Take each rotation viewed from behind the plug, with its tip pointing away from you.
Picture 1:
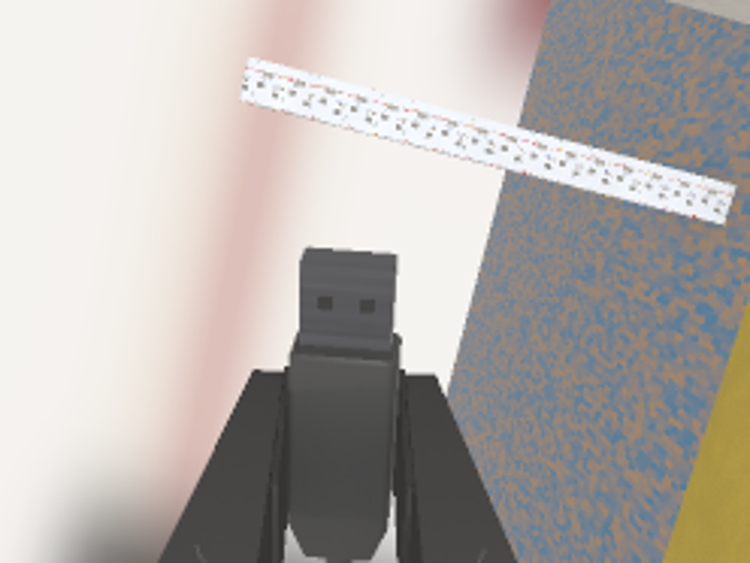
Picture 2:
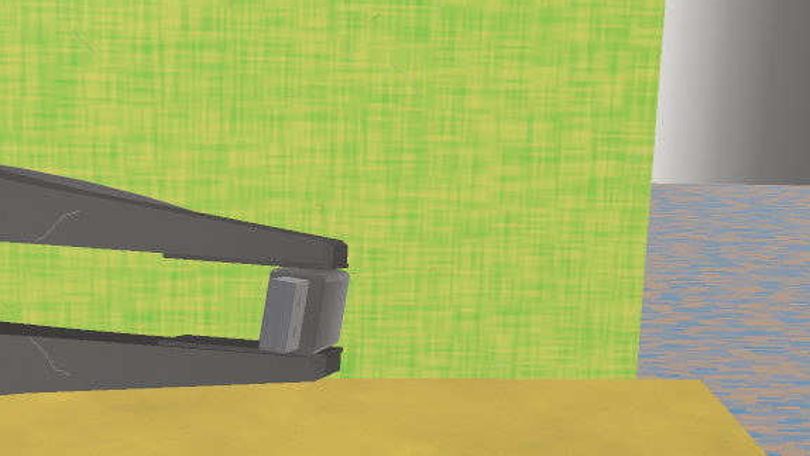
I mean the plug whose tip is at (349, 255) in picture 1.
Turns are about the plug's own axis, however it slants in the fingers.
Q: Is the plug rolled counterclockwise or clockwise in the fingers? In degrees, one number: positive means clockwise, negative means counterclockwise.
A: -6
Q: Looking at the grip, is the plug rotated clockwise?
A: no
